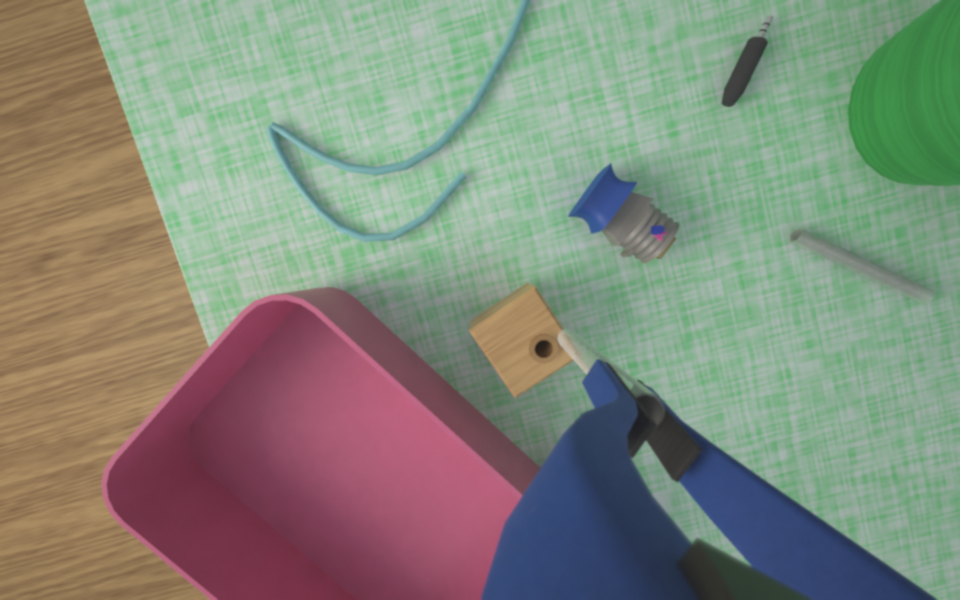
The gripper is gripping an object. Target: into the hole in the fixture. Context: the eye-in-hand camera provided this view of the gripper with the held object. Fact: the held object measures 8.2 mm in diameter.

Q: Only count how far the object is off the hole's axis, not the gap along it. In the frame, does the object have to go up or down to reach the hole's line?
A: It has to go down in the frame.

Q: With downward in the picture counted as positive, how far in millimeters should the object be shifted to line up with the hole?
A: +9.9 mm

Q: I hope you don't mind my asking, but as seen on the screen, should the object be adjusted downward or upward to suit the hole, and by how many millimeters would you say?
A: Downward, 9.9 mm

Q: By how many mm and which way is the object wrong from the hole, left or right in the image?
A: 6.2 mm right

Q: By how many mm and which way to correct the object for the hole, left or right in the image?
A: 6.2 mm left
